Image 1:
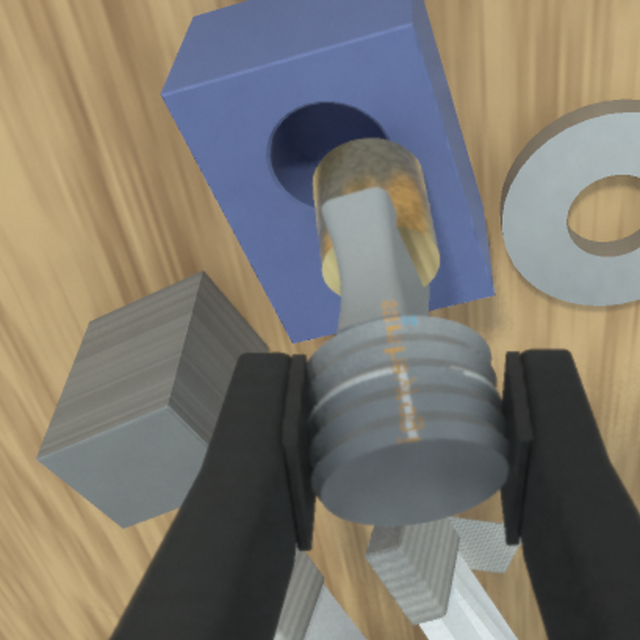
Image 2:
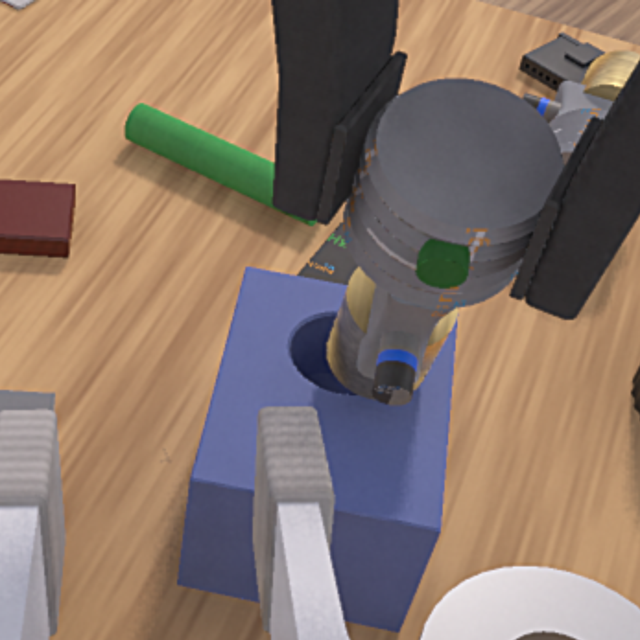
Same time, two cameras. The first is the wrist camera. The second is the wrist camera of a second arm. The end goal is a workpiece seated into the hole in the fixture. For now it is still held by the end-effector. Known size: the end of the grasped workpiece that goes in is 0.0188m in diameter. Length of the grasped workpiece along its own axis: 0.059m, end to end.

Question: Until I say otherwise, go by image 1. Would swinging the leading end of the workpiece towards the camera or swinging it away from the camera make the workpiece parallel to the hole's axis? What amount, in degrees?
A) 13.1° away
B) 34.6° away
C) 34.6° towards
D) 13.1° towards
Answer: A

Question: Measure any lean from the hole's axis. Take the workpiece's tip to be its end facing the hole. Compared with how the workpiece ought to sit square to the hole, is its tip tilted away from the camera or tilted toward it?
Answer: Toward it

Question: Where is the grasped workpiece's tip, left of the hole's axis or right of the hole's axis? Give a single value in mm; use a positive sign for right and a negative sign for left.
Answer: 6.3

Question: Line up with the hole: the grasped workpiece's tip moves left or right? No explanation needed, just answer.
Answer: left

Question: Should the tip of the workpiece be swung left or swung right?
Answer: It should be swung right.

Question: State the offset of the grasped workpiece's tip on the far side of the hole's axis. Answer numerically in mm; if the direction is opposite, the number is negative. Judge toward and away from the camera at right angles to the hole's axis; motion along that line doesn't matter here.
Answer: 0.6

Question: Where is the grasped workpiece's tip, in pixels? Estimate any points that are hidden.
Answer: (367, 178)

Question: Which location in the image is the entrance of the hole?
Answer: (331, 161)

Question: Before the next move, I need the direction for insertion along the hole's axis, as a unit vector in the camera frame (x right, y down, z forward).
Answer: [-0.06, -0.68, 0.73]

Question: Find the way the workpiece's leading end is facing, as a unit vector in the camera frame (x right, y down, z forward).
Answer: [-0.17, -0.83, 0.53]

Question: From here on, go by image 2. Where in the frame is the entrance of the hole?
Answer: (345, 351)

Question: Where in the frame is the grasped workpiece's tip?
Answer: (377, 356)

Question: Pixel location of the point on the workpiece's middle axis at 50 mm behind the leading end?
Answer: (452, 189)

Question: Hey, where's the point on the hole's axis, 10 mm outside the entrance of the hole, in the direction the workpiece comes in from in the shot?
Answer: (355, 312)

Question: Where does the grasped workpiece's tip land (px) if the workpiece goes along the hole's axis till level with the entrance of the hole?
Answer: (373, 369)

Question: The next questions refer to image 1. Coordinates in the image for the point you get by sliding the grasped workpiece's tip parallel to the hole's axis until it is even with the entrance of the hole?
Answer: (368, 168)

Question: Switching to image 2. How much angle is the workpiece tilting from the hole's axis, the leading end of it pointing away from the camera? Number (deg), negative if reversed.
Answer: 15.1
